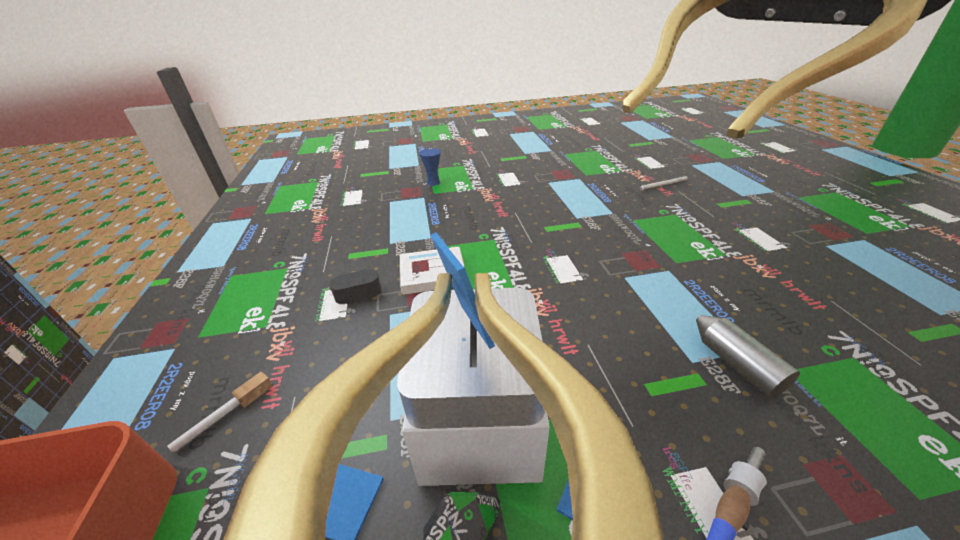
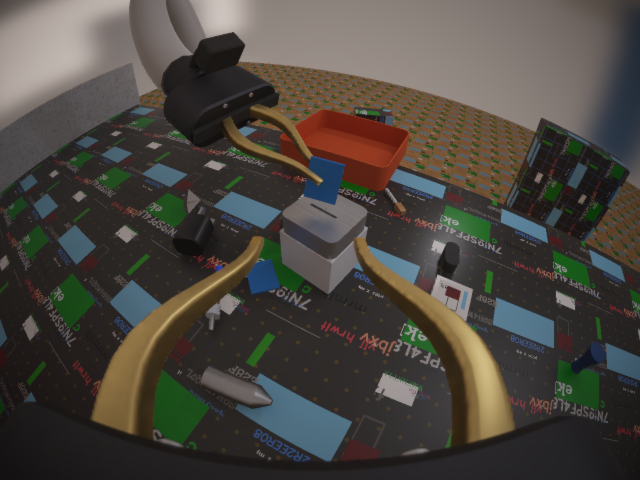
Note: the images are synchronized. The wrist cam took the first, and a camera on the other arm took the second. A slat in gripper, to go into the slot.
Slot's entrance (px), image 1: (473, 339)
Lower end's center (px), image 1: (477, 325)
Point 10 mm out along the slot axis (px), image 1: (472, 323)
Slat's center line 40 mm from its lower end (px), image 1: (446, 251)
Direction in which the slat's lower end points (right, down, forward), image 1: [0.28, 0.77, 0.58]
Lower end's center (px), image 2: (319, 200)
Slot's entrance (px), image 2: (323, 210)
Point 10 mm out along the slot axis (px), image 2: (323, 202)
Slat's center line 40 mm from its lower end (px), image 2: (327, 161)
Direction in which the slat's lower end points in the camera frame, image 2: [-0.19, 0.81, 0.55]
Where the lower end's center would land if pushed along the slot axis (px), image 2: (318, 210)
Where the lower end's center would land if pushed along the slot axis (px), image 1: (478, 345)

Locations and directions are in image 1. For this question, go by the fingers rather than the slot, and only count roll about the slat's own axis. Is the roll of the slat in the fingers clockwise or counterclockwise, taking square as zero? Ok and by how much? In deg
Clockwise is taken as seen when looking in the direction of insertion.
Counterclockwise, 24°

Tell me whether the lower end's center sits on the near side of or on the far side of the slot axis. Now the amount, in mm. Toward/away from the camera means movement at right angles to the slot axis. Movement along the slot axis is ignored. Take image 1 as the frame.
Near side, 3.9 mm

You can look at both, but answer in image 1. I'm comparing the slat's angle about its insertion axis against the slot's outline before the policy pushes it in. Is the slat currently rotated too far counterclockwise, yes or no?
Yes.

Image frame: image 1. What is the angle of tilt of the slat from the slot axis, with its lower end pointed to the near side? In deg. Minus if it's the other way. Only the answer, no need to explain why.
1

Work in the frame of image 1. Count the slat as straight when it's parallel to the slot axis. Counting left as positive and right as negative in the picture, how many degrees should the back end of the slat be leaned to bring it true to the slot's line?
-14°

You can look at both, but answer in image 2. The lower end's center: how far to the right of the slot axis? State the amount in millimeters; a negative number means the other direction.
-4.4
